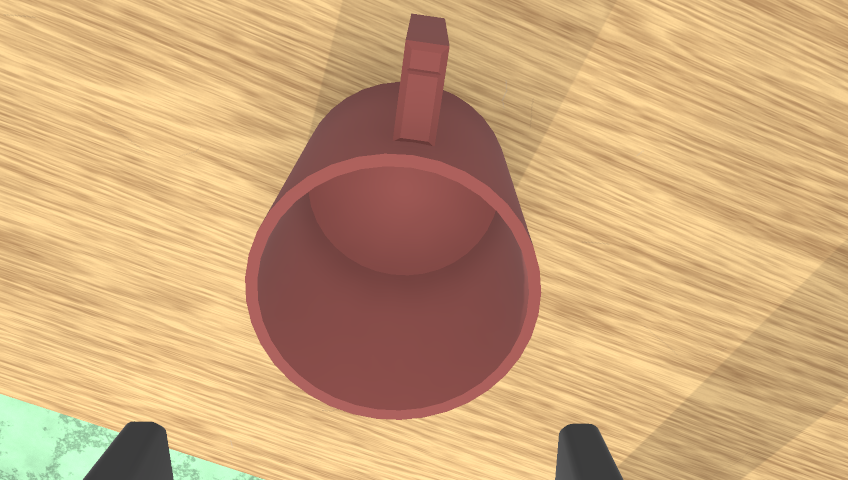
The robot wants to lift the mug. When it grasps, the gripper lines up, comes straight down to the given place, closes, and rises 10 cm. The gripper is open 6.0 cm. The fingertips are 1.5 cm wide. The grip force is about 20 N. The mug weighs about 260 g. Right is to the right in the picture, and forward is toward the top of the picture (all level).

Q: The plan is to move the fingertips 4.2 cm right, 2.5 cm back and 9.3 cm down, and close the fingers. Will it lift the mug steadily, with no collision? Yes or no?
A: No
